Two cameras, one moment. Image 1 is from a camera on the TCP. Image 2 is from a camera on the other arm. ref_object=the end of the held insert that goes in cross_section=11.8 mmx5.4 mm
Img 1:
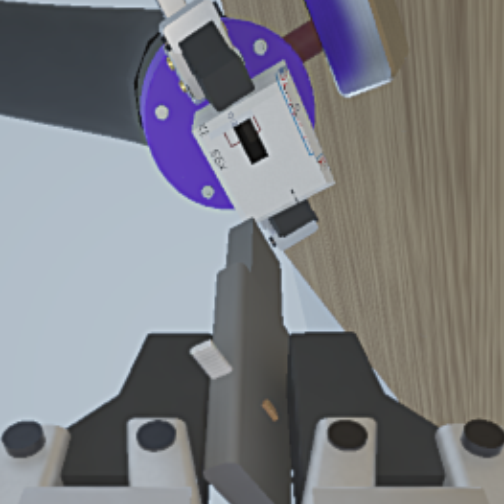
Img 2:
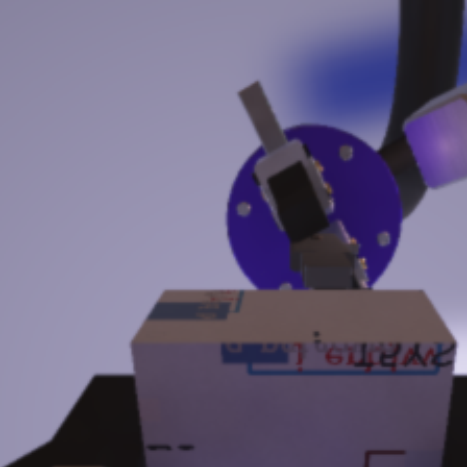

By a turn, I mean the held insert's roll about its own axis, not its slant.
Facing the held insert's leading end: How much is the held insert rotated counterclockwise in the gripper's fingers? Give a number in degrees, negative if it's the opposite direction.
-29
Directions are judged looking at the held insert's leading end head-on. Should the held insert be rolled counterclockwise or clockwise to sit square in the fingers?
Counterclockwise
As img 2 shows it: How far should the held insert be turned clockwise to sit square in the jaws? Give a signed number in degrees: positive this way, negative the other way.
-29
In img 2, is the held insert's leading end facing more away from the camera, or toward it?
Toward
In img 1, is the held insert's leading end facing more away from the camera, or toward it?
Away
